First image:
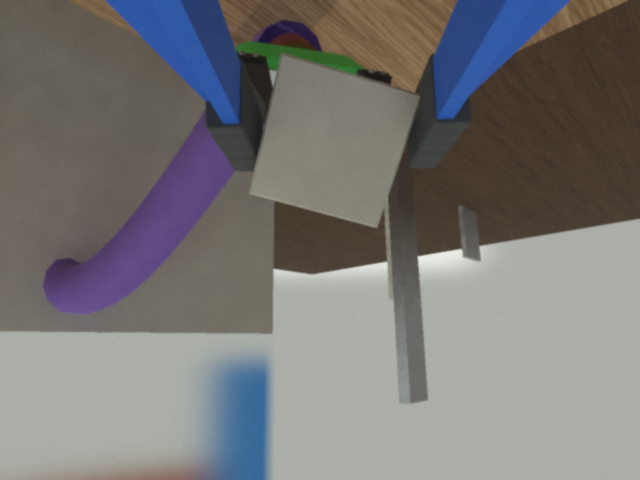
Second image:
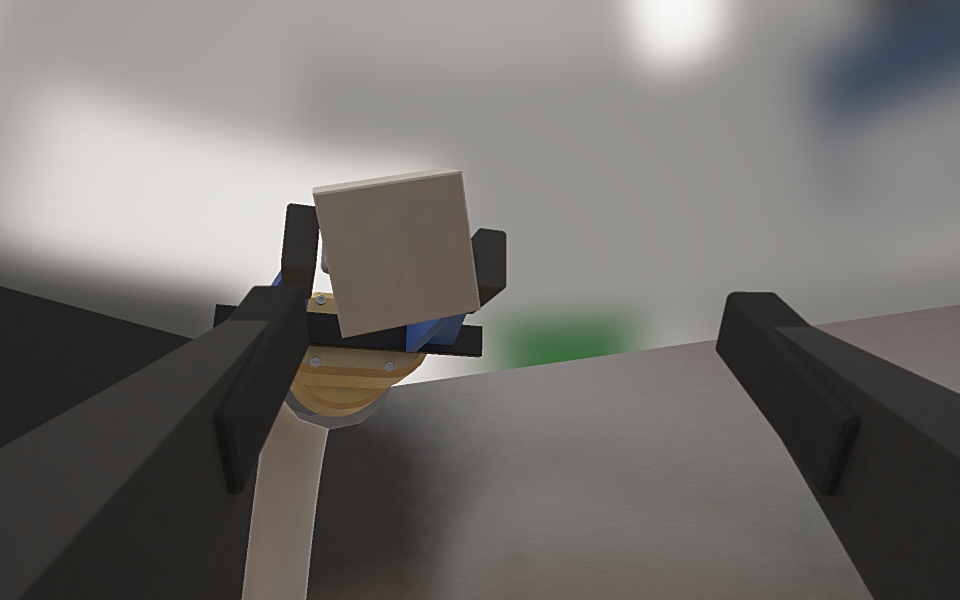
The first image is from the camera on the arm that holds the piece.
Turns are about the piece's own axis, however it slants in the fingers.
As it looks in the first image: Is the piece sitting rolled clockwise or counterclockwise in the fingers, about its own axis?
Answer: clockwise
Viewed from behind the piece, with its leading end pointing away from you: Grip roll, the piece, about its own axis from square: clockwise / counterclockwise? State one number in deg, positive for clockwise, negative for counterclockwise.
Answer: 17
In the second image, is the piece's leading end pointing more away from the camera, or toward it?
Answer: toward
